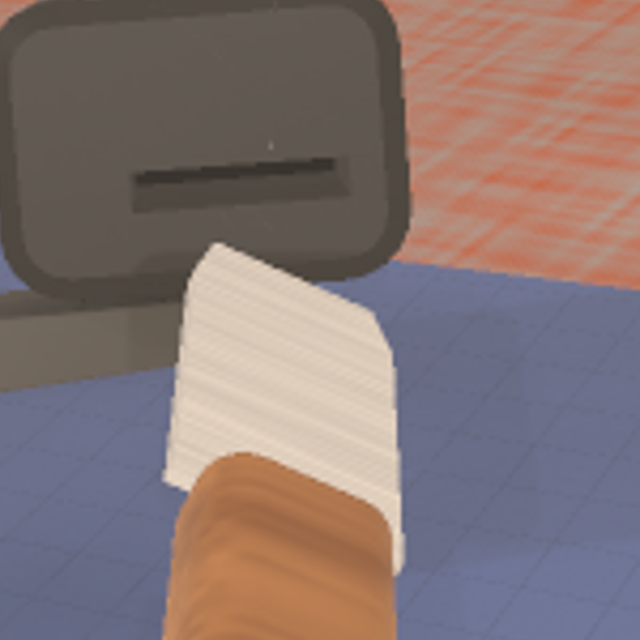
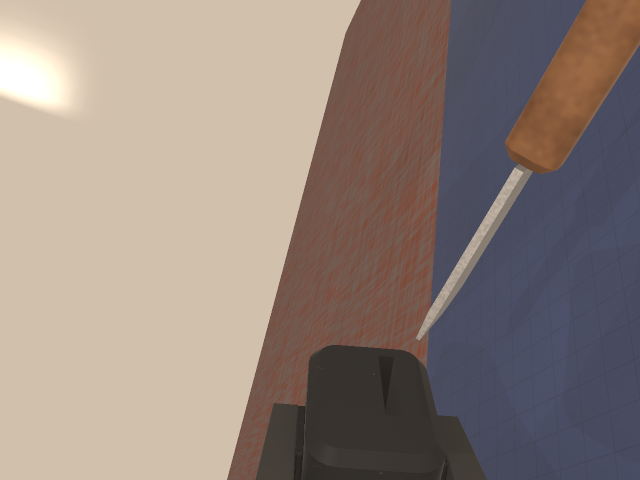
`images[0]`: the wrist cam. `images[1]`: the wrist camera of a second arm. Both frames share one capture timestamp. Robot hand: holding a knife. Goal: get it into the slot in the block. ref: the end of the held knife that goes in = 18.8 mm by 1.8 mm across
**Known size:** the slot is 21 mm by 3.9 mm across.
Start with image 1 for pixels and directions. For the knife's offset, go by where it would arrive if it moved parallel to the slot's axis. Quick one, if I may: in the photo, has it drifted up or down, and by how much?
Down, 7.1 mm

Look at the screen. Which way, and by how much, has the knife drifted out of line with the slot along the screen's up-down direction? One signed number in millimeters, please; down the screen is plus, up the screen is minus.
+7.1 mm

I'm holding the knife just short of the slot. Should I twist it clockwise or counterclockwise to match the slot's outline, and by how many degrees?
Counterclockwise, 29.5 degrees.

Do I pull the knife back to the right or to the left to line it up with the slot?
left

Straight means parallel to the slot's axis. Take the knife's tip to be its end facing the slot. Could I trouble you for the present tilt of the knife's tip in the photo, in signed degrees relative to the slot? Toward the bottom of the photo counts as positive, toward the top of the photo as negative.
-16.9°

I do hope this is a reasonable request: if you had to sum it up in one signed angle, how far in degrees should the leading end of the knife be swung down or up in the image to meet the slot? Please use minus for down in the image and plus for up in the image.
-16.9°

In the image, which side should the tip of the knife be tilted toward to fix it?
Left
